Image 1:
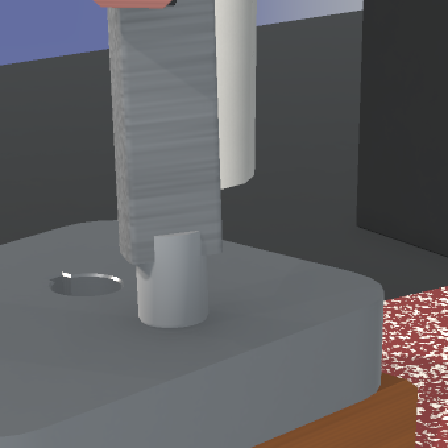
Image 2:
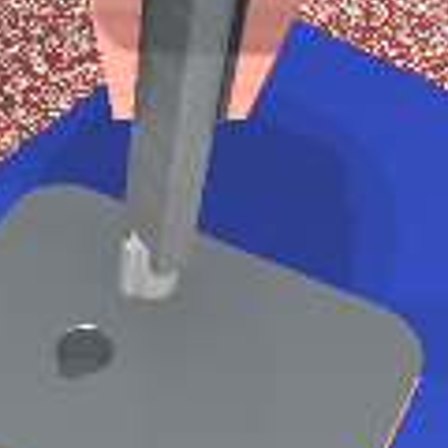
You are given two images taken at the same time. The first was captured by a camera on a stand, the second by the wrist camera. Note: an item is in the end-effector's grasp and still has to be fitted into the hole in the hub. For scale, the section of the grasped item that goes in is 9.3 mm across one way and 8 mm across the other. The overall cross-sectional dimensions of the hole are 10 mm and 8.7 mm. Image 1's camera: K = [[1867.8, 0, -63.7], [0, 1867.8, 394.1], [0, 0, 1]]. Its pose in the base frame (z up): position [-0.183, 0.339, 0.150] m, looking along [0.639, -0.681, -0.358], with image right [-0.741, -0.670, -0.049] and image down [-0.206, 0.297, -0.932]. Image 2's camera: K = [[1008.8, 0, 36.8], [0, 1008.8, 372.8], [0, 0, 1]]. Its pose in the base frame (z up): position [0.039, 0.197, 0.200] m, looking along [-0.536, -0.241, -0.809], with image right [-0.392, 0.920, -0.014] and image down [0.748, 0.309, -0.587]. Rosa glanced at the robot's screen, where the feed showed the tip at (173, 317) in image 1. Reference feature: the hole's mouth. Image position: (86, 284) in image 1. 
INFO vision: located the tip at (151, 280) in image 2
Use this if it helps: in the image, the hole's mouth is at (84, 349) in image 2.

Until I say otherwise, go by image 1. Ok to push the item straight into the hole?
No. Swing the item's upper end 2° right, pivoting on its tip. Turn it 31° counterclockwise, as seen from its upper end. Shift the item 10.3 mm left and 13.7 mm away from the camera. Then slide it straight in.
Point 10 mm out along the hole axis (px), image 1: (84, 206)
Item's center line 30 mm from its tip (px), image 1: (162, 58)
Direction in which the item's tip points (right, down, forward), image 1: [0.08, 0.93, 0.35]
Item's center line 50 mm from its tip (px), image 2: (187, 6)
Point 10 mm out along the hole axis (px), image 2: (85, 306)
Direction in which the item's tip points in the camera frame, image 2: [0.01, 0.56, 0.83]
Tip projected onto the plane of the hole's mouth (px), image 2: (151, 281)
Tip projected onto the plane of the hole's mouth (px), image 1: (173, 319)
